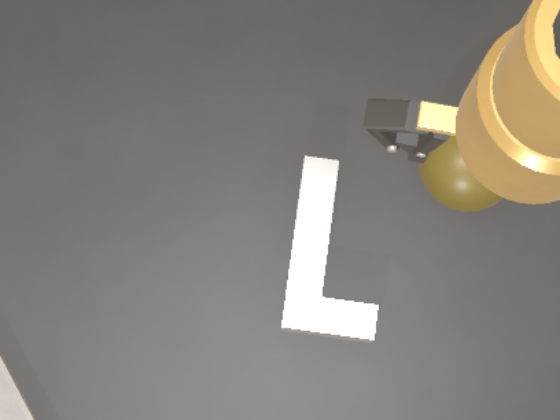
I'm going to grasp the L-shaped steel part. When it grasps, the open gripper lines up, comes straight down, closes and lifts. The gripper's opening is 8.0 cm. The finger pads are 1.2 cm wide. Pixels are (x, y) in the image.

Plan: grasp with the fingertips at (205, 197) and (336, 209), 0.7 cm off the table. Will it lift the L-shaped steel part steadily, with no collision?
No
